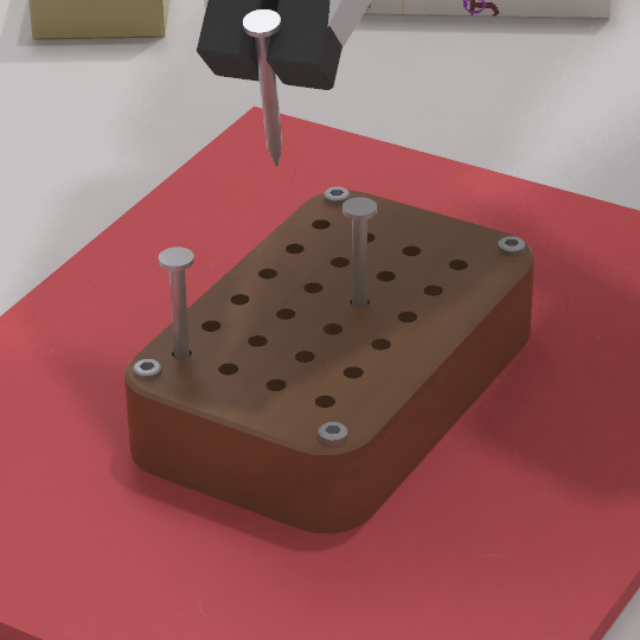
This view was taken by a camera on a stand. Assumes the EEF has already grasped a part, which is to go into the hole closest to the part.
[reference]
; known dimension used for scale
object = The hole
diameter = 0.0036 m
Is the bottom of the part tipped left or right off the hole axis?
right
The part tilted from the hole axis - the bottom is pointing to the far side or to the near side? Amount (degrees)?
far side, 10°
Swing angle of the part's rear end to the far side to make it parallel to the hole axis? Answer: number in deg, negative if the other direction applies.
10
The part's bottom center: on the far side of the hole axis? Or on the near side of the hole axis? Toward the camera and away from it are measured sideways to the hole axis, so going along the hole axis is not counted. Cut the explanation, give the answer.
near side
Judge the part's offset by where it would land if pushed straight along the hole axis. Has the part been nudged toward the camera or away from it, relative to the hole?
Toward it
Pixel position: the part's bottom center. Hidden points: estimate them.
(276, 165)
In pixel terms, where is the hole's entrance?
(285, 314)
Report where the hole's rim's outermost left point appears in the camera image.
(276, 314)
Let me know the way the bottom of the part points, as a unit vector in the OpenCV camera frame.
[0.12, 0.69, 0.72]
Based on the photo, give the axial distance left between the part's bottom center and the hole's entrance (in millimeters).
33.0 mm
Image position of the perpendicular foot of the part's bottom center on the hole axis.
(281, 156)
